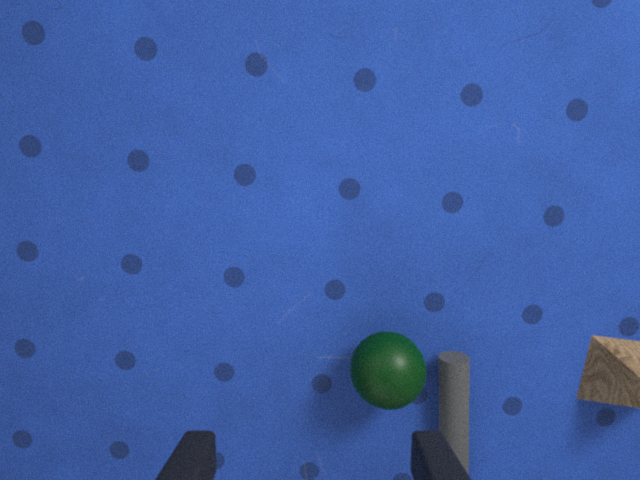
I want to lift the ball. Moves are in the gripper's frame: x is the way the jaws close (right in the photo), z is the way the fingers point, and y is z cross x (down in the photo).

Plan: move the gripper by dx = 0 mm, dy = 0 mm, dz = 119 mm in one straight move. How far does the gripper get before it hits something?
About 84 mm
